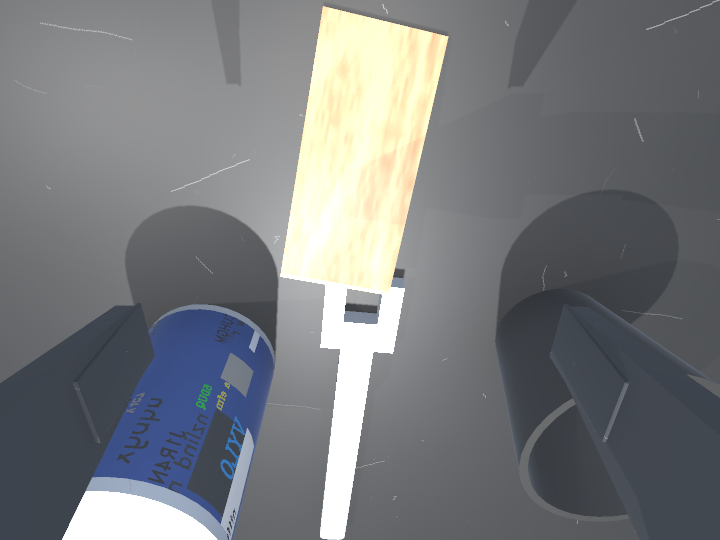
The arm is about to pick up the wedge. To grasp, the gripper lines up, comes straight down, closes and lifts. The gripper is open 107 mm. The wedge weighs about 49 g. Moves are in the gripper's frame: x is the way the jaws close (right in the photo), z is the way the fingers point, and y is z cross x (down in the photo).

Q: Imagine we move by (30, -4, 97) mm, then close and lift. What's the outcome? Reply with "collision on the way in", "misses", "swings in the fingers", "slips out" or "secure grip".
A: collision on the way in

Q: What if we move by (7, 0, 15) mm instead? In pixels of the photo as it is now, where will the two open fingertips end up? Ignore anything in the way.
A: (194, 299) and (559, 300)

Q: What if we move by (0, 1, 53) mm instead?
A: (209, 247) and (497, 248)
